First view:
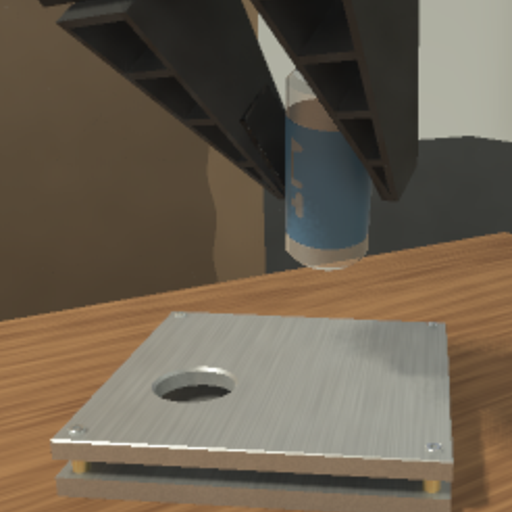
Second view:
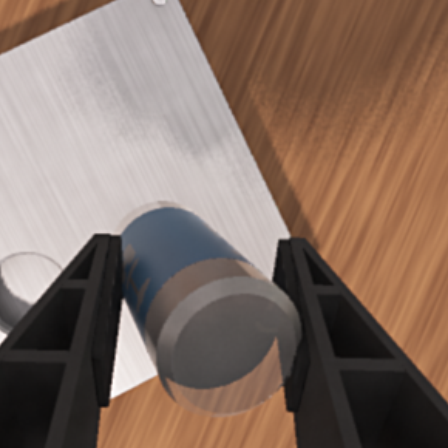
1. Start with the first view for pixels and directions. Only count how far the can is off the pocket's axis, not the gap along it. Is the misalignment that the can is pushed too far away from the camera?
No
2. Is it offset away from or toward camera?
Toward
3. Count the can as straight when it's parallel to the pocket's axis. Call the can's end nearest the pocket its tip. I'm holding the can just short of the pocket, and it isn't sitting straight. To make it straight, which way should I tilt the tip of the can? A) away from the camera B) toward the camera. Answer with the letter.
B
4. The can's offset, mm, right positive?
42.2 mm
